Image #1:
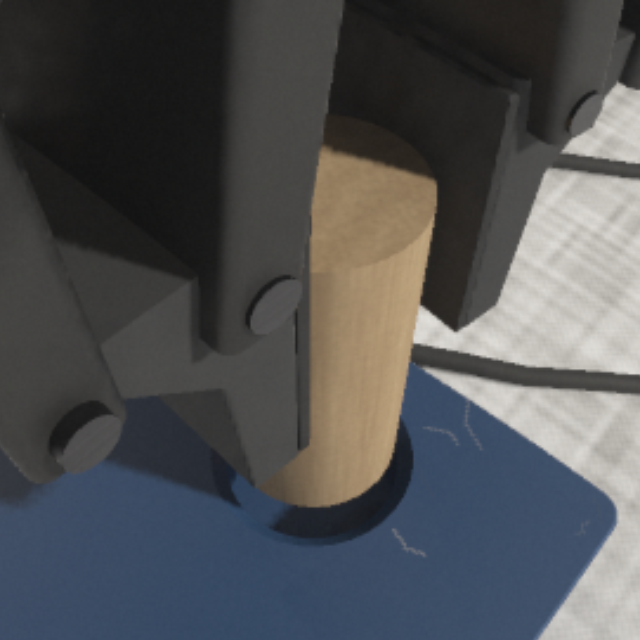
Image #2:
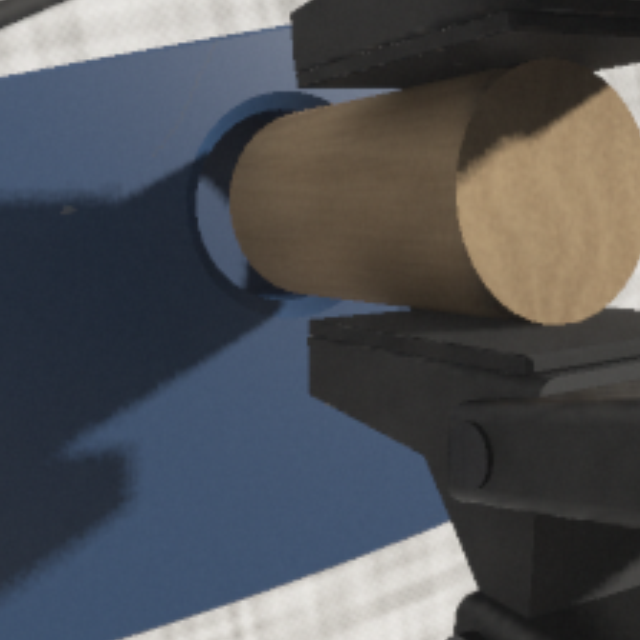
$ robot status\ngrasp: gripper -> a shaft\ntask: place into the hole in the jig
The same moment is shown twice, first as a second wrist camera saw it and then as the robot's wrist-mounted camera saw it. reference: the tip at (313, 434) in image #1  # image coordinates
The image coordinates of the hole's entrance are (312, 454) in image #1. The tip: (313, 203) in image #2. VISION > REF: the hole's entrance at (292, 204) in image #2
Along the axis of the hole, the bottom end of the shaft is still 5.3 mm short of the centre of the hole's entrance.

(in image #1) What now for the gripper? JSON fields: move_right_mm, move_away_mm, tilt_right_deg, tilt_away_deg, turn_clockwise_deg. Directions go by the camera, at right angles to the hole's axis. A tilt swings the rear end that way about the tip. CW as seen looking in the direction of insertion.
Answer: {"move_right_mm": -0.1, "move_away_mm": 0.0, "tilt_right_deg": 0, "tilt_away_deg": 0, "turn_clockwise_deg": 0}
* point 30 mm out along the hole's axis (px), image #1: (315, 316)
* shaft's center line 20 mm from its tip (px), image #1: (314, 342)
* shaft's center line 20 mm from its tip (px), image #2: (405, 198)
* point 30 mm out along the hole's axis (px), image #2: (432, 197)
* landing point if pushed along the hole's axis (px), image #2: (292, 204)
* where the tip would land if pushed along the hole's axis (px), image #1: (312, 454)
